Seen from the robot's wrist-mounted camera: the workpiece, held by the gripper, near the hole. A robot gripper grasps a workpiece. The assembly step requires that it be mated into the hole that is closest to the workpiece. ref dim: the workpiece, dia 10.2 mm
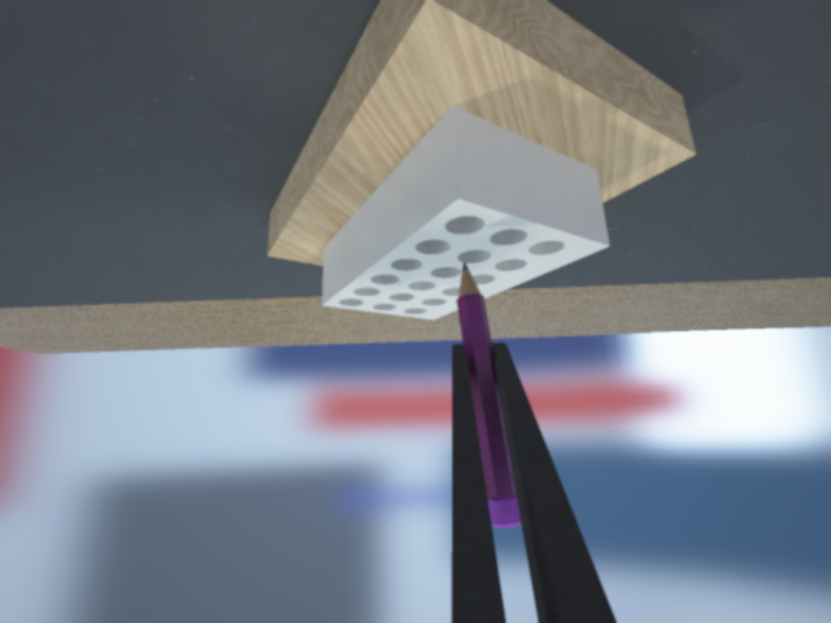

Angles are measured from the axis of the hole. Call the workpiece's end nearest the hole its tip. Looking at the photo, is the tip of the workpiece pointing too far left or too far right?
It's pointing too far left.
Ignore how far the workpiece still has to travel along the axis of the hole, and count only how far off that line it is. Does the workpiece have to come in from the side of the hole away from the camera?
Yes
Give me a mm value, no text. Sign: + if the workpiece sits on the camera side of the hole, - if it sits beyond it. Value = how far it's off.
-4.7
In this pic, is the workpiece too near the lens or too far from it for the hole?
Too far
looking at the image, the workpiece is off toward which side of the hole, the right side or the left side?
the left side
